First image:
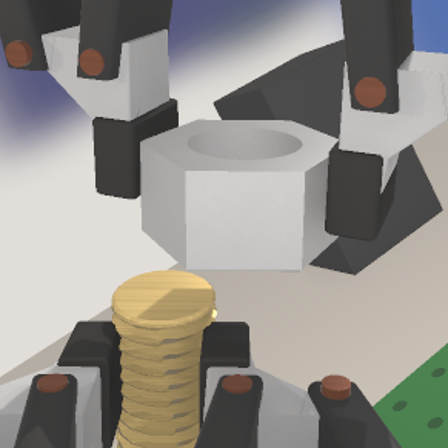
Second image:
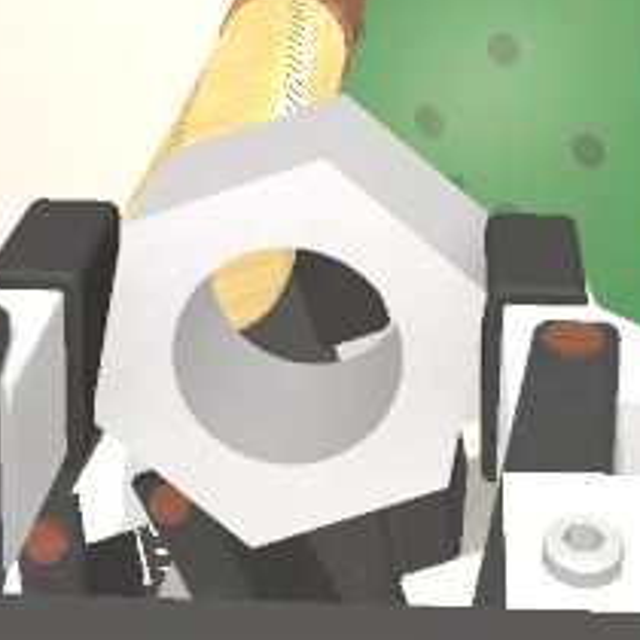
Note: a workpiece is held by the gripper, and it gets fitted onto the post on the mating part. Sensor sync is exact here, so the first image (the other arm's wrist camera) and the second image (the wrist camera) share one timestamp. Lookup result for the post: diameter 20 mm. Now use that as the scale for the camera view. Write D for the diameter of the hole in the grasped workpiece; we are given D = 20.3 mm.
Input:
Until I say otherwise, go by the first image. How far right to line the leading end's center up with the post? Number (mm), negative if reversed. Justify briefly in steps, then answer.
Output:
Leading end at [243, 232], post at [164, 293]
Gap along the axis ≈ 12.5 mm
Pushed straight on, it lands at [242, 292]
Its miss has a component of 78.7 px right
Scale that way ≈ 5.37 px/mm
Offset = 78.7 / 5.37 = 14.7 mm
So: -14.7

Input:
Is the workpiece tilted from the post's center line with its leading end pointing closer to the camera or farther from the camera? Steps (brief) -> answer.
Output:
If it were straight, the workpiece would be seen about 65° from end-on
It's seen about 67° from end-on
Its tail end leans 67 - 65 = 2° farther from the camera, so its leading end points closer to the camera
So: Closer

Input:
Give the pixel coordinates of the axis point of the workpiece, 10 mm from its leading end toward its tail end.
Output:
[244, 180]

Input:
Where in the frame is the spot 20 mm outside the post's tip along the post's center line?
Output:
[162, 193]

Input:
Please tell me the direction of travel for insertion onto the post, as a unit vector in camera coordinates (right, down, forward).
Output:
[-0.02, 0.96, 0.29]

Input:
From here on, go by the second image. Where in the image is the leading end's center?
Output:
[312, 268]

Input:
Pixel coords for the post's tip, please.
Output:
[201, 258]

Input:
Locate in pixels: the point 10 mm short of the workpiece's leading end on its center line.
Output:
[298, 318]

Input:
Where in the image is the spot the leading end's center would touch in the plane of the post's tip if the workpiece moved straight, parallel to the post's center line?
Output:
[325, 212]
